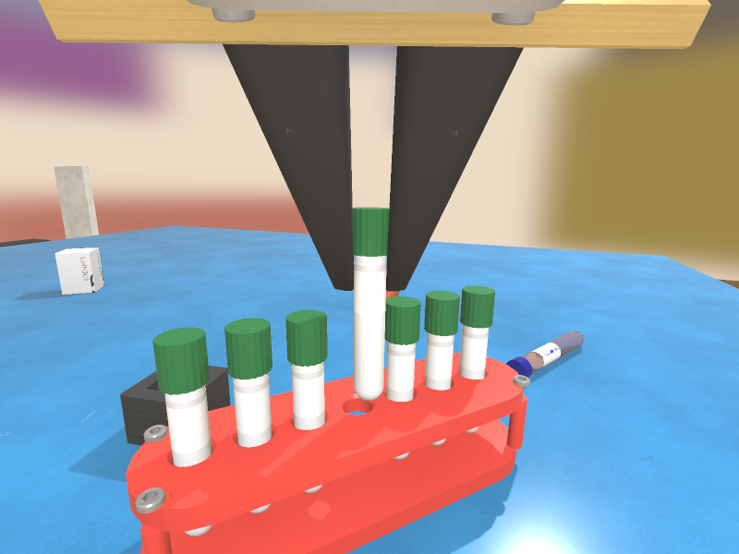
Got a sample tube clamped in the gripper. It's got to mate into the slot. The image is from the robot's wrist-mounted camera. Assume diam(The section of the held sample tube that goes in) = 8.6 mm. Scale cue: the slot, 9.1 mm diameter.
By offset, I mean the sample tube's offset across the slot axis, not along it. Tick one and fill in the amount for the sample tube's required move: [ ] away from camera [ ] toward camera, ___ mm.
Away from camera, 4.1 mm
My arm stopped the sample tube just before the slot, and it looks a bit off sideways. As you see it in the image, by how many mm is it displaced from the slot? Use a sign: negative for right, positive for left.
-3.3 mm
